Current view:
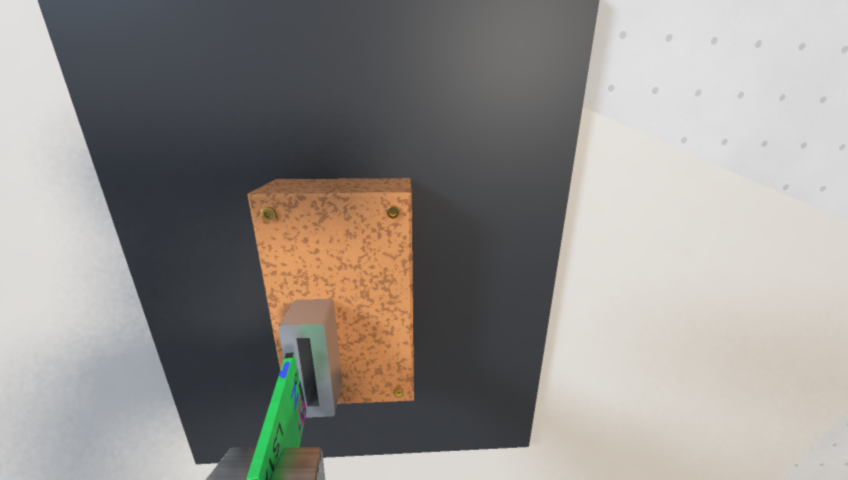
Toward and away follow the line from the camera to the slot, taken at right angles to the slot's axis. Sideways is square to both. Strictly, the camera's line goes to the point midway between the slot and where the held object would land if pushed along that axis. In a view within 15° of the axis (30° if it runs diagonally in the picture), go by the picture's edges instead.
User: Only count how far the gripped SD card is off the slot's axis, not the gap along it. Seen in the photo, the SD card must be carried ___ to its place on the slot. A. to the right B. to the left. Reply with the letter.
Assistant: A
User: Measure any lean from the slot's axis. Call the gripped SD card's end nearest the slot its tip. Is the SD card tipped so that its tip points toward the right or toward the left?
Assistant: Its tip points toward the left.
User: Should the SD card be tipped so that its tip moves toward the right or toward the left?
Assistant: Its tip should move toward the right.
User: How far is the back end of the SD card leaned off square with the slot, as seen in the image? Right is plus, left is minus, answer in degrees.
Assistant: 6°
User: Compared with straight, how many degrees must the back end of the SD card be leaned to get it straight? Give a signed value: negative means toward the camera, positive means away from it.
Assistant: -4°
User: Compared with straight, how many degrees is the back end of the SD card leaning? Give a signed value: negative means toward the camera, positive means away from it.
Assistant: +4°
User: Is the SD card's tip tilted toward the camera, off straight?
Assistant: Yes.
